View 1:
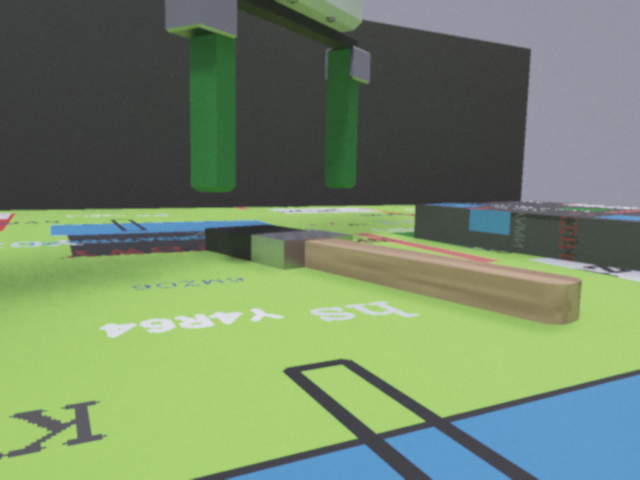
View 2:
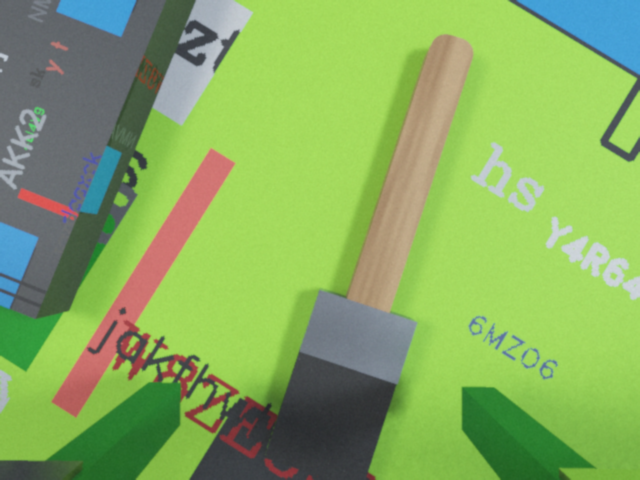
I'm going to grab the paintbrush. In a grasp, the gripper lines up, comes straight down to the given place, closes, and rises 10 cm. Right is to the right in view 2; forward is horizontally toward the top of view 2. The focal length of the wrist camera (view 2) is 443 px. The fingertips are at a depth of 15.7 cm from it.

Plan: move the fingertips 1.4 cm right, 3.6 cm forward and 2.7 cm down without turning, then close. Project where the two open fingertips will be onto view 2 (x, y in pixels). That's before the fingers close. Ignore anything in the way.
(238, 292) and (473, 294)

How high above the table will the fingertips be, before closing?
0.6 cm

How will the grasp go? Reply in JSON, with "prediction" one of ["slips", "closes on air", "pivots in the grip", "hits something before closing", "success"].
{"prediction": "success"}

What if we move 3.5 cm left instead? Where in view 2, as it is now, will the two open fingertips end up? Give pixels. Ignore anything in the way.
(83, 401) and (359, 405)

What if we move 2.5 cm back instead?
(181, 473) and (460, 477)

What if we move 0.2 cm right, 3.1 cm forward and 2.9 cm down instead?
(210, 303) and (443, 306)

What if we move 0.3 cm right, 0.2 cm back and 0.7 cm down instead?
(197, 401) and (462, 405)
